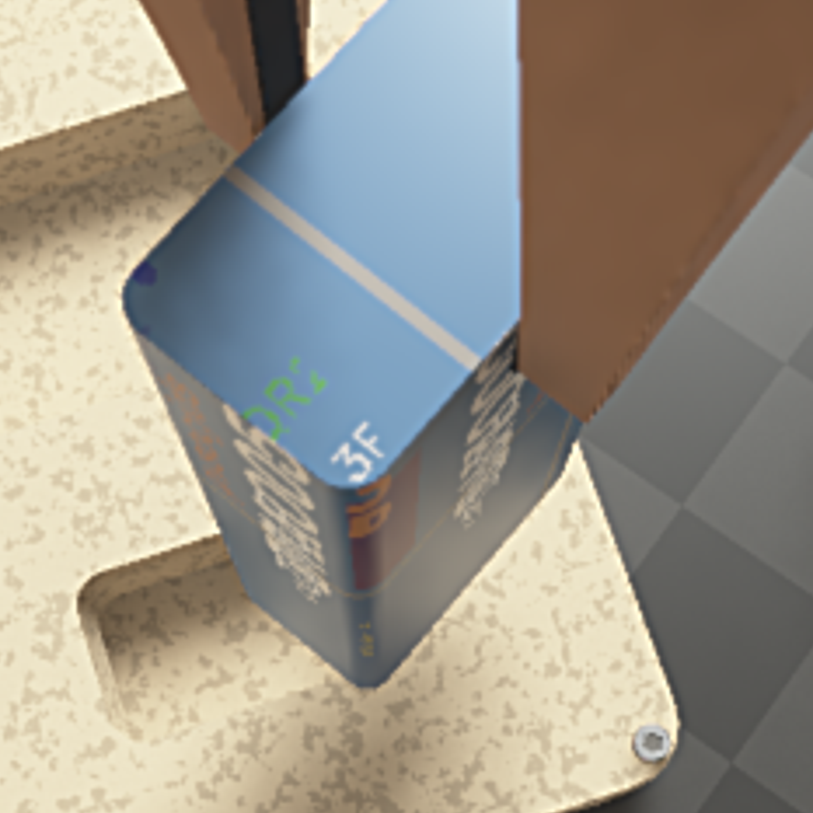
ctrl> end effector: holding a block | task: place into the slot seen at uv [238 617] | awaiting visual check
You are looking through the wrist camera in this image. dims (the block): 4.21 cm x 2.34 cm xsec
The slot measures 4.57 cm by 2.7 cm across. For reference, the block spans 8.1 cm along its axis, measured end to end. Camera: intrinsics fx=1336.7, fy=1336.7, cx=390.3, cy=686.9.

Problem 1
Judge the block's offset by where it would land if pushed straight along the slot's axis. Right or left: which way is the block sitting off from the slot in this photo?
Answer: right

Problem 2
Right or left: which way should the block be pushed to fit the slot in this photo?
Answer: It should be pushed to the left.

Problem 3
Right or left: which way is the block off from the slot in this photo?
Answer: It's off to the right.

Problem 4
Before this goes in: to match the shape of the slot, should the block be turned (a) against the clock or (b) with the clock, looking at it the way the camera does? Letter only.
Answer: b

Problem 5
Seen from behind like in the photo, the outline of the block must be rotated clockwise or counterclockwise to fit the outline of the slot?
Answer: clockwise

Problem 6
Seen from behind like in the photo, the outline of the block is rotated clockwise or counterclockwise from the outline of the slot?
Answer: counterclockwise

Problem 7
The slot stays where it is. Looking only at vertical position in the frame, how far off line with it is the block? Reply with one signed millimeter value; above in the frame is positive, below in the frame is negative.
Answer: +7.3 mm
